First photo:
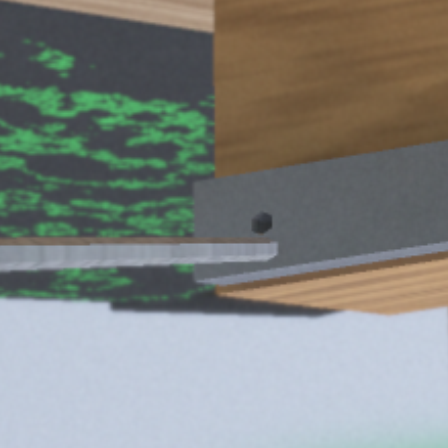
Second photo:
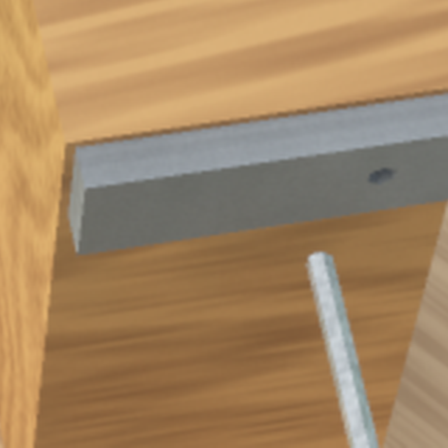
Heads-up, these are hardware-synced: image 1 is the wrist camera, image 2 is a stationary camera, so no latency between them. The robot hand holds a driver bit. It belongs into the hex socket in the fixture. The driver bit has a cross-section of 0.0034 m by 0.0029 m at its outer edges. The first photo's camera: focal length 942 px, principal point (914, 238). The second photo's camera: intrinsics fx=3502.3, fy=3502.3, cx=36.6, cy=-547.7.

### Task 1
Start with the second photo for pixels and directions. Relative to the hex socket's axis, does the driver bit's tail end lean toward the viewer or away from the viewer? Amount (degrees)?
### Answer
Toward, 11°
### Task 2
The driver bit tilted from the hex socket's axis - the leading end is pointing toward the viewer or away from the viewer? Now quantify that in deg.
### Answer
Away, 11°
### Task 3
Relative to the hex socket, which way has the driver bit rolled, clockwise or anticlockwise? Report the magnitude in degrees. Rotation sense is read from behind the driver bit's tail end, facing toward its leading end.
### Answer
Clockwise, 7°
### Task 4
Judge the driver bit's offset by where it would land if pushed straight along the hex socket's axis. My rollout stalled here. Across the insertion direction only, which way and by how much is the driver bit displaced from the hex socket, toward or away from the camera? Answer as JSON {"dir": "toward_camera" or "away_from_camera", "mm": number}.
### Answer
{"dir": "toward_camera", "mm": 11.5}
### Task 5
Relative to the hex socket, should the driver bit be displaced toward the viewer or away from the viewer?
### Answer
Away from the viewer
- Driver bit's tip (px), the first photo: (267, 248)
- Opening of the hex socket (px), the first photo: (261, 223)
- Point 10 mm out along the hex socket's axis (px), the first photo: (210, 211)
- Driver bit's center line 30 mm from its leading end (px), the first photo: (85, 252)
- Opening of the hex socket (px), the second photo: (382, 176)
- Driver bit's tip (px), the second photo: (319, 259)
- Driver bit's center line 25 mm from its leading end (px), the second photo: (359, 427)
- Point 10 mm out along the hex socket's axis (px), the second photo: (402, 244)
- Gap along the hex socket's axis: 14.7 mm
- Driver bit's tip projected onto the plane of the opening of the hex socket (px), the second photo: (290, 156)
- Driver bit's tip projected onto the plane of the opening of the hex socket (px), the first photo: (338, 262)
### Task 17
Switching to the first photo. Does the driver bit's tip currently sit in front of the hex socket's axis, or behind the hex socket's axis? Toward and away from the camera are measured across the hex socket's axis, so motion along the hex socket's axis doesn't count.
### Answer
In front
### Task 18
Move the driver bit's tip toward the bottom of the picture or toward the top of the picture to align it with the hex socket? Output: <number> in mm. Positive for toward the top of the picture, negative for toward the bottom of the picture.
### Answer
3.6
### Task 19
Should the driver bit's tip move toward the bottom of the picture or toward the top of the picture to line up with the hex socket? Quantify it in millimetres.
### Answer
Up, 3.6 mm
